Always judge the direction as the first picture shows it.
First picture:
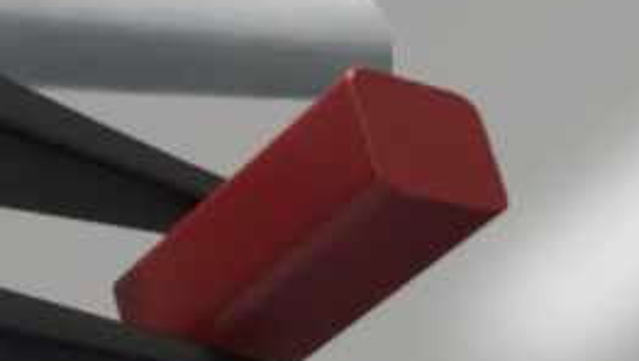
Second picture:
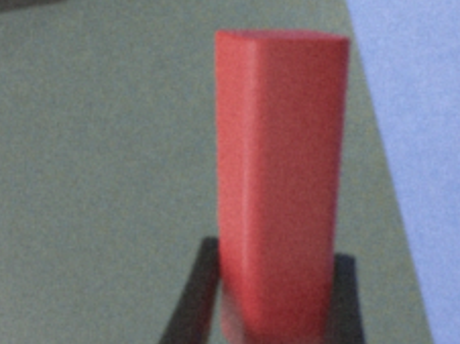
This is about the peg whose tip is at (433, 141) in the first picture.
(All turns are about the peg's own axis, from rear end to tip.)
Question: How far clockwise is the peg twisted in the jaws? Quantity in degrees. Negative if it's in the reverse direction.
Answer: -27
